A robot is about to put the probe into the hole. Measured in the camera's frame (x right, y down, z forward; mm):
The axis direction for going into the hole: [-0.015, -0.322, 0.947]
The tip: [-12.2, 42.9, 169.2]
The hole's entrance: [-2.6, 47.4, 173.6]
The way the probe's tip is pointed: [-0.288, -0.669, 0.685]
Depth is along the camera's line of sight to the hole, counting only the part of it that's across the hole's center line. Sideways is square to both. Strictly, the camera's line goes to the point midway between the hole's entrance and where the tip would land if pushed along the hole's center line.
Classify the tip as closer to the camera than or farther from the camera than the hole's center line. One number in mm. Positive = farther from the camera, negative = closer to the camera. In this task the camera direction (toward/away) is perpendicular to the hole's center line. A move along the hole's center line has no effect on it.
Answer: -5
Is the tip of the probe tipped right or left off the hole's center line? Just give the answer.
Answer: left
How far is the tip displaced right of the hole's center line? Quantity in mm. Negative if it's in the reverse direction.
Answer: -10
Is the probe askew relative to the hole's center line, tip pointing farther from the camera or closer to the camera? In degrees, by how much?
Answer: 24.6° closer
